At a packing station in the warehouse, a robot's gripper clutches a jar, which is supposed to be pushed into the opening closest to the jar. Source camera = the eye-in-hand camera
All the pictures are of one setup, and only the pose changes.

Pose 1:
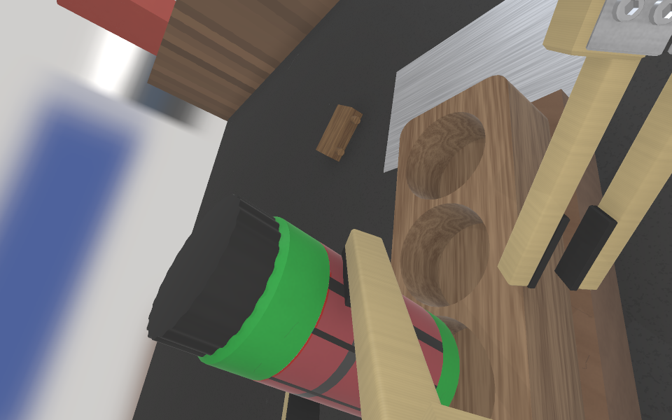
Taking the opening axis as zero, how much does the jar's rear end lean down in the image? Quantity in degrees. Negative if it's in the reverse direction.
-11.4
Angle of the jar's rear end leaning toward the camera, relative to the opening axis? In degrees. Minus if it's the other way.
3.6
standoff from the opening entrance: 19.6 mm

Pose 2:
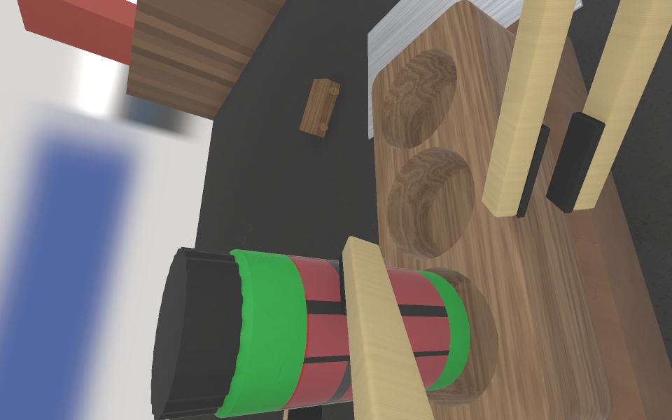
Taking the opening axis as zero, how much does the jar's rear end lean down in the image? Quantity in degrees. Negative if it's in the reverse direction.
0.3
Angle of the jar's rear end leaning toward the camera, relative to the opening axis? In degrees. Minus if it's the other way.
-0.3
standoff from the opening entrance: 4.3 mm

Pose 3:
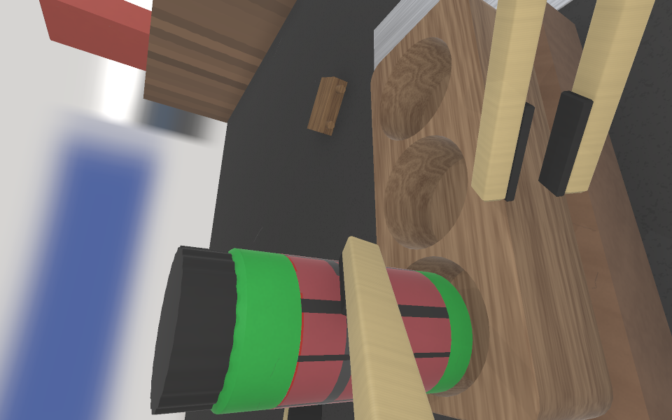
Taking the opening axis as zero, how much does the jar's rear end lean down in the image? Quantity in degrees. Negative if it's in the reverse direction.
0.0
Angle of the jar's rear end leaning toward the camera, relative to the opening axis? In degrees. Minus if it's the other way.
-0.1
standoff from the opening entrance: 0.2 mm

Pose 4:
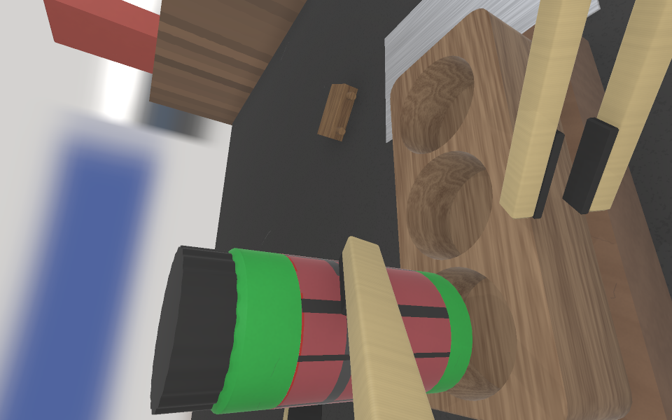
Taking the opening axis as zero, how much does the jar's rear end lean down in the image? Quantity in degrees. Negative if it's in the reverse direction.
0.0
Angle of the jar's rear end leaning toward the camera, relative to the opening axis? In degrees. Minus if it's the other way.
0.0
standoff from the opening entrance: 15.1 mm

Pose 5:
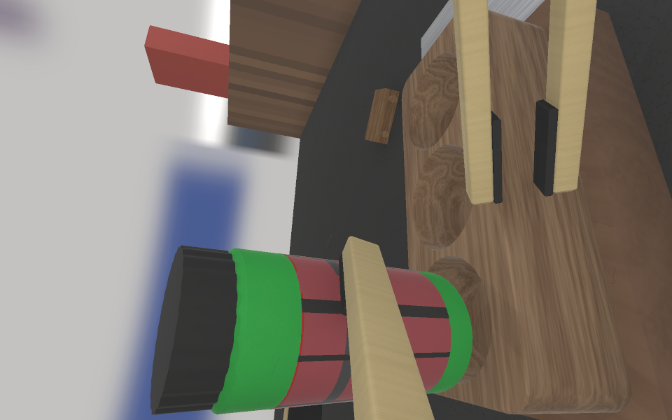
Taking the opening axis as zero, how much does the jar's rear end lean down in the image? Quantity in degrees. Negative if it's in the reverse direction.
1.0
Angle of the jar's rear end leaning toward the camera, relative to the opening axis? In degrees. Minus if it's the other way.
13.4
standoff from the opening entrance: 13.7 mm
